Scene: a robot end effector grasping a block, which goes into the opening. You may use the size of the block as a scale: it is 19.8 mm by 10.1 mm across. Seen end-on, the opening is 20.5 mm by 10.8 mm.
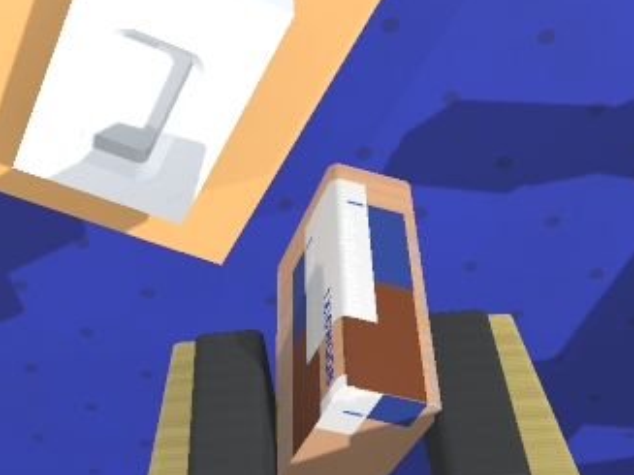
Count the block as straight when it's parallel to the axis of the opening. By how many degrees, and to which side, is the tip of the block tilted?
2° to the right
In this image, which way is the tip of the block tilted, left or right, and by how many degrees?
Right, 2 degrees
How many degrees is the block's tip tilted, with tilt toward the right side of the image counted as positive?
2°
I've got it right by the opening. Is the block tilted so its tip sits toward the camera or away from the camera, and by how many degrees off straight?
Tip toward the camera, 5°
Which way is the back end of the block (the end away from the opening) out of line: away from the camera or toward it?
Away from the camera
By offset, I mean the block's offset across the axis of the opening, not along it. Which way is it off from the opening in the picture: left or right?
Right
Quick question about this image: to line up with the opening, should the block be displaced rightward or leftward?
It should be displaced leftward.
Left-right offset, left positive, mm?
-27.8 mm
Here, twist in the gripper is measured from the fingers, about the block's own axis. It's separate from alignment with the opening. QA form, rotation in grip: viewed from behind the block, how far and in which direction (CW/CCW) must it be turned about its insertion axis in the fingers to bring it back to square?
25° CCW
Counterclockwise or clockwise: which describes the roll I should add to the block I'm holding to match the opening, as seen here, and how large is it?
Clockwise, 7°.
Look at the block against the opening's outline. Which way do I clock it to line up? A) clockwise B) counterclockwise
A
